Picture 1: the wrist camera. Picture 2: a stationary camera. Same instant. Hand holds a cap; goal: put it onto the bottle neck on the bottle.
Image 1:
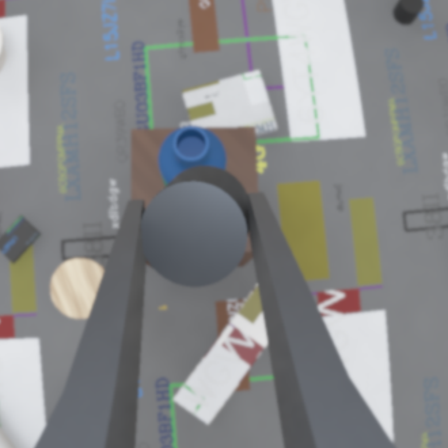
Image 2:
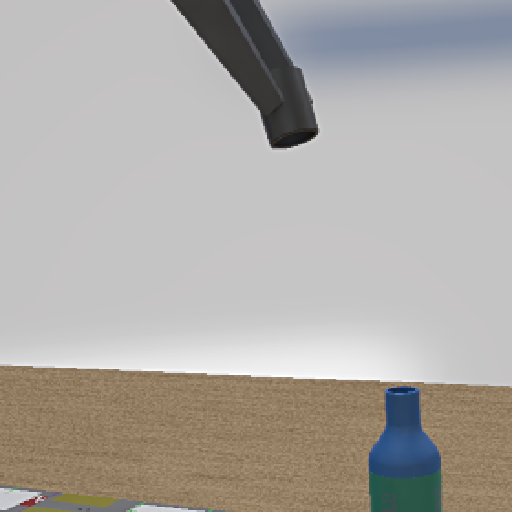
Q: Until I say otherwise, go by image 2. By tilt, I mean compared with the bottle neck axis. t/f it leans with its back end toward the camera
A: false
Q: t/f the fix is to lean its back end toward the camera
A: true
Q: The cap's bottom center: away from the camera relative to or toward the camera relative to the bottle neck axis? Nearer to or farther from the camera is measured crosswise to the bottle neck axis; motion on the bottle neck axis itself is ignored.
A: away
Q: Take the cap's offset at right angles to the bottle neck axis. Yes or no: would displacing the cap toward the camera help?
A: Yes
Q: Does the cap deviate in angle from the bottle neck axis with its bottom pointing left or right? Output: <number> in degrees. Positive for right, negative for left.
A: 14
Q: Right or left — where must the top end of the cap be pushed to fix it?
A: It must be pushed to the right.
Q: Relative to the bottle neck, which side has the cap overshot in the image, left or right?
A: Left
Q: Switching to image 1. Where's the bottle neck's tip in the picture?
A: (191, 143)
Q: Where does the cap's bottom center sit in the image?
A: (205, 210)
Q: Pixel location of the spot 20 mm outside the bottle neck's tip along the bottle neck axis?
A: (189, 125)
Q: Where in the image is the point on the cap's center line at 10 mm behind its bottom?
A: (199, 222)
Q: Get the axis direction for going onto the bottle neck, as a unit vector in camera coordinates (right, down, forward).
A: [0.06, 0.15, 0.99]
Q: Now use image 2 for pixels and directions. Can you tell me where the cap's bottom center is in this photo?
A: (294, 139)
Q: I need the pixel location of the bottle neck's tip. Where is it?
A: (401, 389)
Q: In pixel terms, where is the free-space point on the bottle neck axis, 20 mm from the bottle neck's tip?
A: (399, 325)
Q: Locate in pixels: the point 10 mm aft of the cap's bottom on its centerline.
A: (285, 107)
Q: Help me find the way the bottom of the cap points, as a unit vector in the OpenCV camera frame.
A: [0.28, 0.96, -0.02]
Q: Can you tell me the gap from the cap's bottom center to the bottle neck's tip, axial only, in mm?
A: 76.1 mm
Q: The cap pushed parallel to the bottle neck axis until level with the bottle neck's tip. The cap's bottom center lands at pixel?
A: (309, 386)
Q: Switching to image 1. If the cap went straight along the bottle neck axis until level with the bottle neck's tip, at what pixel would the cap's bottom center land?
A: (204, 247)
